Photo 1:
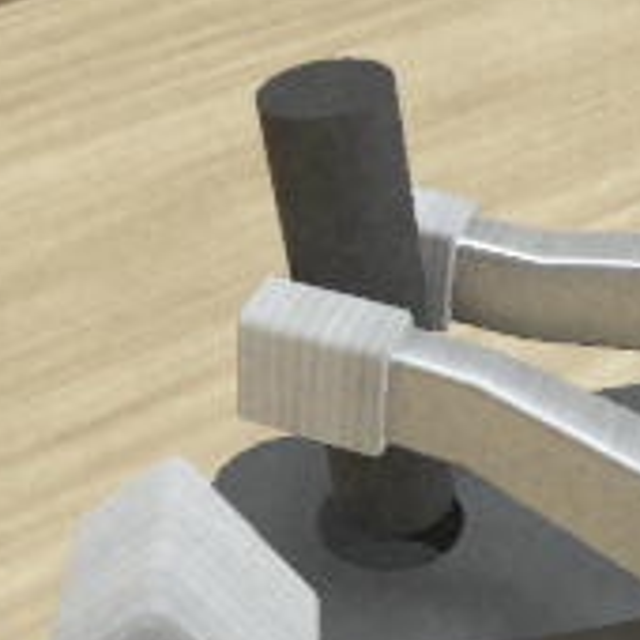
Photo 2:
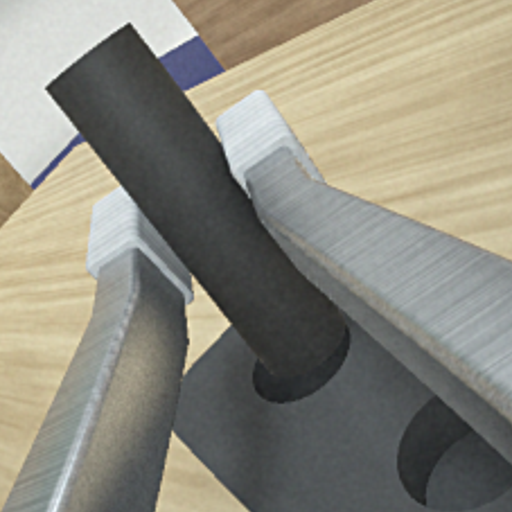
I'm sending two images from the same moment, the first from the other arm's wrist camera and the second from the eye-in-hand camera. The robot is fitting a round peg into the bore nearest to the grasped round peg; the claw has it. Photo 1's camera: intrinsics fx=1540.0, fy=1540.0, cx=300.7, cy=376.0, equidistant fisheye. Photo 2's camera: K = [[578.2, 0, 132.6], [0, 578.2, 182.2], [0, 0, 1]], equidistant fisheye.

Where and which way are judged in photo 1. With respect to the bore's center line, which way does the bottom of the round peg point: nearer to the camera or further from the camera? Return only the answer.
Nearer
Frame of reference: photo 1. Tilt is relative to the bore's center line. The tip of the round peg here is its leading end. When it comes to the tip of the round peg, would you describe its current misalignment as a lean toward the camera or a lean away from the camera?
Toward
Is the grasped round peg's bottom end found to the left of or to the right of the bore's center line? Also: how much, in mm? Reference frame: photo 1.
0.7 mm right
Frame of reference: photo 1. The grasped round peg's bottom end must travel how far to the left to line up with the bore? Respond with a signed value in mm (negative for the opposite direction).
0.7
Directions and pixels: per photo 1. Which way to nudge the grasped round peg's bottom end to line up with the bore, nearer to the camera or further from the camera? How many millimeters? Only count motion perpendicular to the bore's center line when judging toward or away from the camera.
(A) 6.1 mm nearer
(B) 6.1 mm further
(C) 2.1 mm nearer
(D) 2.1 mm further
C
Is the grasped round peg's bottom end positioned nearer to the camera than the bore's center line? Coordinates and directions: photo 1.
No
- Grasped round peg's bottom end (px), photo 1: (395, 496)
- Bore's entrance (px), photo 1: (390, 519)
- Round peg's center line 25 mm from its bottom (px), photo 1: (368, 337)
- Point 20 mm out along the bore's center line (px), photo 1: (385, 398)
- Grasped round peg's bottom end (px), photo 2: (305, 342)
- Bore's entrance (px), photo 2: (300, 356)
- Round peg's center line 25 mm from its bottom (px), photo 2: (222, 232)
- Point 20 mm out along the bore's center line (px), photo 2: (237, 279)
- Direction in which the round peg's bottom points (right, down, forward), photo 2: [0.61, 0.77, 0.17]
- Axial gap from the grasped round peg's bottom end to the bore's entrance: 2.1 mm
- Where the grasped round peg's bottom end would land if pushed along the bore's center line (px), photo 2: (311, 350)
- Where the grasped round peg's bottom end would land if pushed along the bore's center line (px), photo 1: (395, 508)
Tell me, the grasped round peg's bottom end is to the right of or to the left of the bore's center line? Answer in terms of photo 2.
Right
